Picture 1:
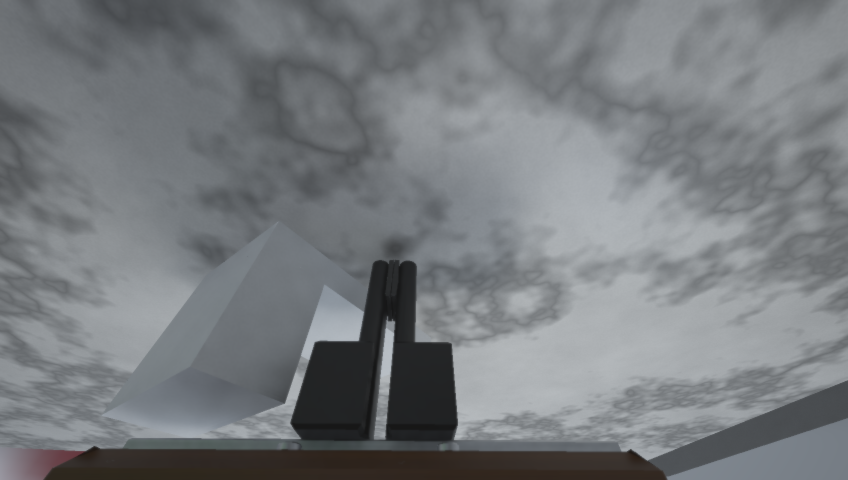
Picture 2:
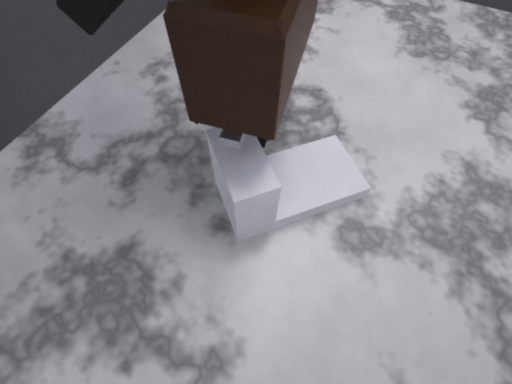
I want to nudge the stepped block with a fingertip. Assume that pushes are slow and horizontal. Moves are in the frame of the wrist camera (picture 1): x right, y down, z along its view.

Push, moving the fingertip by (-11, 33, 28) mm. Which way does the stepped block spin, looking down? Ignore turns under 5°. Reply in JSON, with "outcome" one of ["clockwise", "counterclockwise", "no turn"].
{"outcome": "clockwise"}

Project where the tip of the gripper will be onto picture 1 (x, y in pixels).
(380, 329)

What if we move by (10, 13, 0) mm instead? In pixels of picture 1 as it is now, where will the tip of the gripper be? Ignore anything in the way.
(419, 302)

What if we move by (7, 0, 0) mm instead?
(410, 273)
